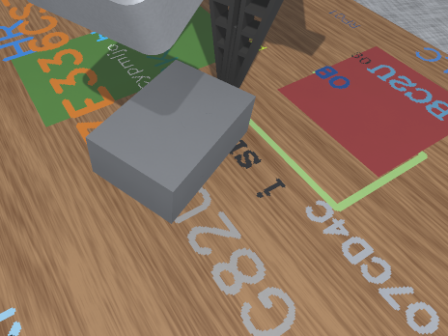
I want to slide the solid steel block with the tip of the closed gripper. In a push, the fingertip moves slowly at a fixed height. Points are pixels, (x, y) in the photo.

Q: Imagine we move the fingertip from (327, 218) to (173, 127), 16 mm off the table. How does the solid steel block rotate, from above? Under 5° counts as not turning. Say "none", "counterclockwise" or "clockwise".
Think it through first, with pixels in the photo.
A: In the photo, it goes mostly left.
The center of mass is at (173, 133). Projected to the push's height, it's at (174, 128).
The push's line passes through the center of mass.
Pushing left, through the center of mass, slides it with almost no turn.
Answer: none
